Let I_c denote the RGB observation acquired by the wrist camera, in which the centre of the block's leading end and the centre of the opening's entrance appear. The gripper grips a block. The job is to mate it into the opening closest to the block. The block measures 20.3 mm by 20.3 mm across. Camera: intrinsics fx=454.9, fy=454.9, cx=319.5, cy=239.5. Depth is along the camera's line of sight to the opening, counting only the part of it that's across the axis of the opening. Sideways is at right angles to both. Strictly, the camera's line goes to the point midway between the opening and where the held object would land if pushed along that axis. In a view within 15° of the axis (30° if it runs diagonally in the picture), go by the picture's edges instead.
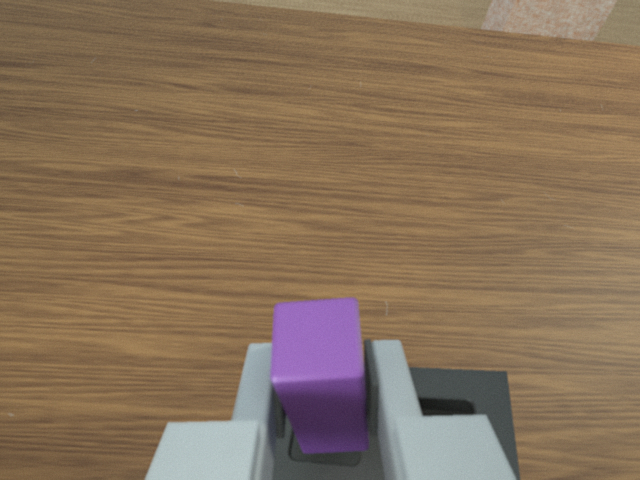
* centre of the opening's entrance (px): (327, 424)
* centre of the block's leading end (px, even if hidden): (334, 418)
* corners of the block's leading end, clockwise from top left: (305, 391), (361, 388), (366, 448), (304, 451)
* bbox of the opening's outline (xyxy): [288, 389, 365, 465]
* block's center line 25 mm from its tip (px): (327, 386)
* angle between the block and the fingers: 63°

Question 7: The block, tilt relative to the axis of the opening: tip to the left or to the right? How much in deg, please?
left, 5°

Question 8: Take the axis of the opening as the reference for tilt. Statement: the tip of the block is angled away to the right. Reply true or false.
false

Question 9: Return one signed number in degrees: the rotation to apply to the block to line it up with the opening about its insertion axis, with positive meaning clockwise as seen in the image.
9

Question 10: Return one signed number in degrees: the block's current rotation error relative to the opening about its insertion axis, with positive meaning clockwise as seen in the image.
-9

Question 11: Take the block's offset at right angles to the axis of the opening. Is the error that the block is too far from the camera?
No

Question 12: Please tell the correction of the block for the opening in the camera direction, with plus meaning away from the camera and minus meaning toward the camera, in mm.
+1 mm

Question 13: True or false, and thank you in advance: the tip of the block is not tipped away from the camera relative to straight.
False

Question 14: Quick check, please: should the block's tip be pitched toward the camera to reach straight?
Yes
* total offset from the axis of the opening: 3 mm
